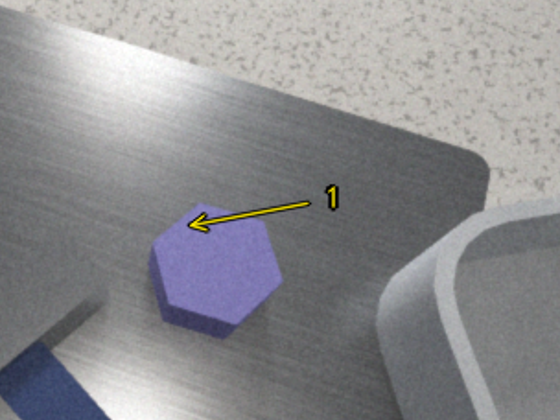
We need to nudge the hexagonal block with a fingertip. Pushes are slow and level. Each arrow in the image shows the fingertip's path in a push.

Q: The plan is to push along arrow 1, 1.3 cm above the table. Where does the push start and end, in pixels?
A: From [308, 203] to [191, 225]

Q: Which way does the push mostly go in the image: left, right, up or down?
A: left

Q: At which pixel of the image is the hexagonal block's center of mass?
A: [211, 272]

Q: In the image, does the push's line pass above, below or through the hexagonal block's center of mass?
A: Above it

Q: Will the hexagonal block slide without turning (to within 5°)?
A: No
